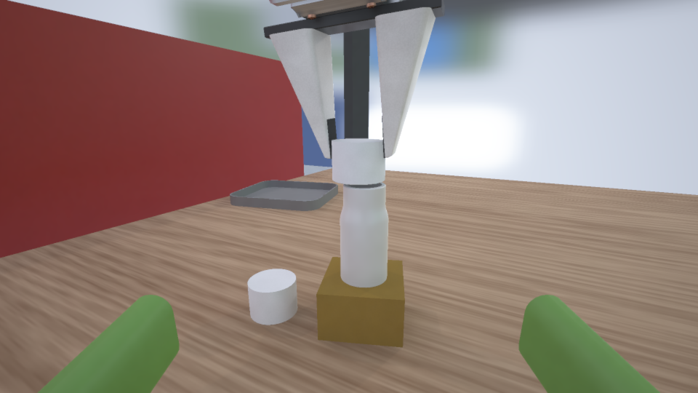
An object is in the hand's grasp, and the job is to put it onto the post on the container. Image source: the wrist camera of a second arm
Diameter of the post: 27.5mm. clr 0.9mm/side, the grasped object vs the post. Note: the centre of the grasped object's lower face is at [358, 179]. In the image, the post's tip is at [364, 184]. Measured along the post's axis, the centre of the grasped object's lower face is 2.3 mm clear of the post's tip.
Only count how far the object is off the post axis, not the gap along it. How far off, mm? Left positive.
4 mm
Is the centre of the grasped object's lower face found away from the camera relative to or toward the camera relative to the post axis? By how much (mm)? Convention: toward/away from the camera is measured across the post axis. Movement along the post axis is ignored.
Can't tell exactly from this view: probably between 4 mm toward and 9 mm away. I'd look again from closer, or from another side.
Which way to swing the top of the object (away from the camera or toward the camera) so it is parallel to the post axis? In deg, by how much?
0.0°
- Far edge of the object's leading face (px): [358, 174]
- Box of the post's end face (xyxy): [343, 180, 384, 188]
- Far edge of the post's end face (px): [364, 180]
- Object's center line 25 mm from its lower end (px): [358, 140]
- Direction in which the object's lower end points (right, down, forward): [0.00, 0.97, 0.25]
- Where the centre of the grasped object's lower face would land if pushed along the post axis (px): [358, 182]
